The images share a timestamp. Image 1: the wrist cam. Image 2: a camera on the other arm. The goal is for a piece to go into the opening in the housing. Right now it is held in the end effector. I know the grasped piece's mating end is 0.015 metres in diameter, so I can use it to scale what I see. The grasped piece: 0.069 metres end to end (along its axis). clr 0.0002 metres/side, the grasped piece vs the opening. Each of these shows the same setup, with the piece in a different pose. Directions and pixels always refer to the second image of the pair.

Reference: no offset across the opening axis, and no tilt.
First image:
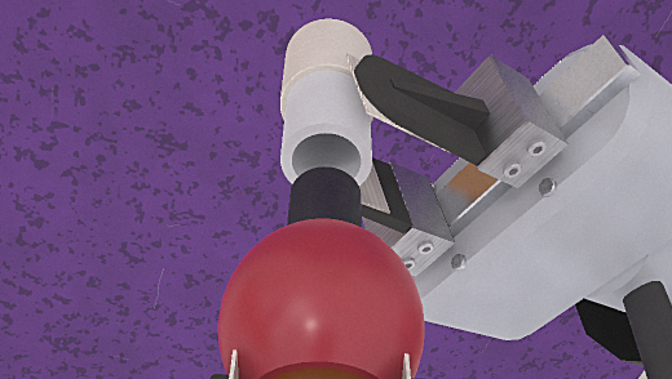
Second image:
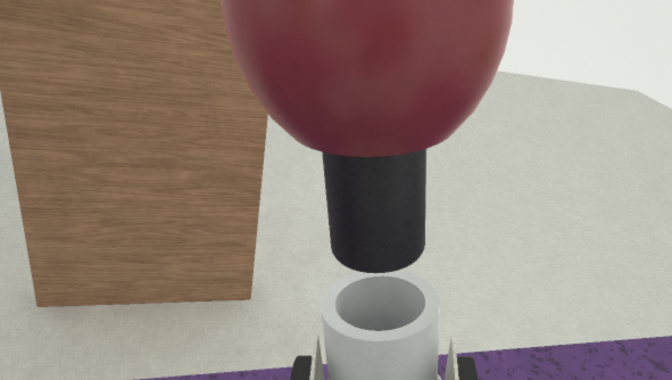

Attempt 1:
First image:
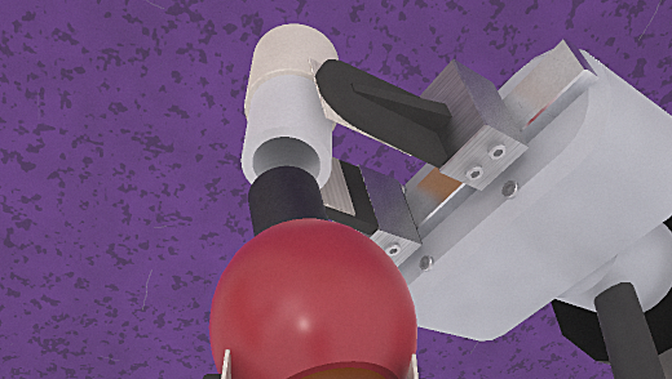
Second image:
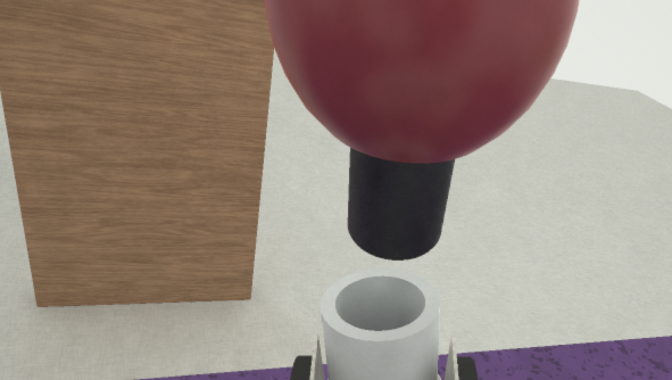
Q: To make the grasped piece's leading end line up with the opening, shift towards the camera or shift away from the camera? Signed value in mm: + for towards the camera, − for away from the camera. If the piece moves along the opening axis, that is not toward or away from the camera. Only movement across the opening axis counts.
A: 1.4
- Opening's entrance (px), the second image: (380, 301)
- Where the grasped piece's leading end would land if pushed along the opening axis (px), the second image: (395, 296)
